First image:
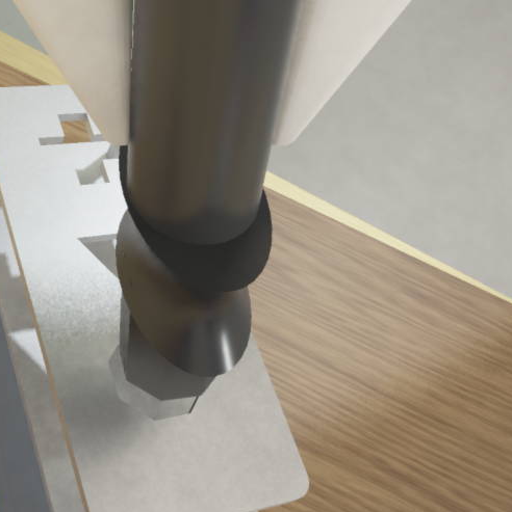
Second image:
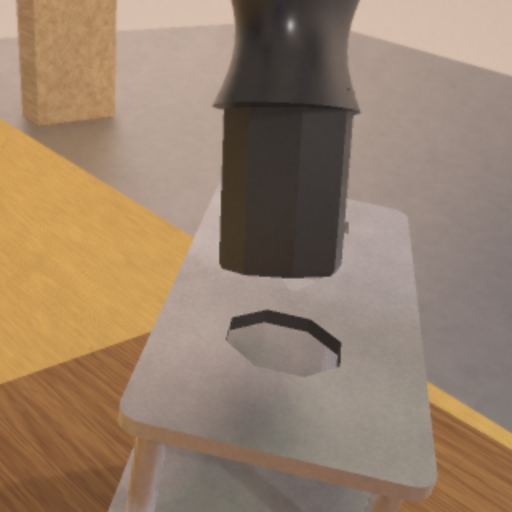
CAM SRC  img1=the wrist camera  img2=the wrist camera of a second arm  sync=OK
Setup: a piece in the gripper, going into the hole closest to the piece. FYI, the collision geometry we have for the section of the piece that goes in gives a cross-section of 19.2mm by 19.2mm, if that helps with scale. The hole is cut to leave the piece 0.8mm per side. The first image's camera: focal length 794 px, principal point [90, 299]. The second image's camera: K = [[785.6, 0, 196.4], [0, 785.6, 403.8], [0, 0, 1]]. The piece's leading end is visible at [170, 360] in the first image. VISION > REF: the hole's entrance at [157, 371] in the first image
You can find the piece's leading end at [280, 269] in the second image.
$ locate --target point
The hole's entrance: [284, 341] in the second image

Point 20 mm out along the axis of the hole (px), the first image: [191, 333]
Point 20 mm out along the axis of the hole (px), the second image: [311, 240]
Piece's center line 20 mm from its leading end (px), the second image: [287, 143]
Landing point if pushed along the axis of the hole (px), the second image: [262, 344]
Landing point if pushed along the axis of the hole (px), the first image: [145, 387]
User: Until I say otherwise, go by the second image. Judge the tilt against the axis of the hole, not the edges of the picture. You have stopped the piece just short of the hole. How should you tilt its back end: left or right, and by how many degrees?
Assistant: Right, 11°
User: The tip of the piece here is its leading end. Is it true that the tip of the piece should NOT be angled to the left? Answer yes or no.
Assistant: no
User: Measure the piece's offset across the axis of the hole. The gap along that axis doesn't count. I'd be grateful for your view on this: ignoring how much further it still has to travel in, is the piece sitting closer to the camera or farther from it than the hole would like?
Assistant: closer
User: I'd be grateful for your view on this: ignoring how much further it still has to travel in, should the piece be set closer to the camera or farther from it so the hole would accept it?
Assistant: farther
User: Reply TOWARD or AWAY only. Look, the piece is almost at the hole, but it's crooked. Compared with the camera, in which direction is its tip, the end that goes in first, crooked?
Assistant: TOWARD
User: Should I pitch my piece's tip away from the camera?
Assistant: Yes.
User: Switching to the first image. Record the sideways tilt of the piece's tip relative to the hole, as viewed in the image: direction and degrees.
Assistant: Right, 15°
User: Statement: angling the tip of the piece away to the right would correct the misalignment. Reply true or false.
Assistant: false
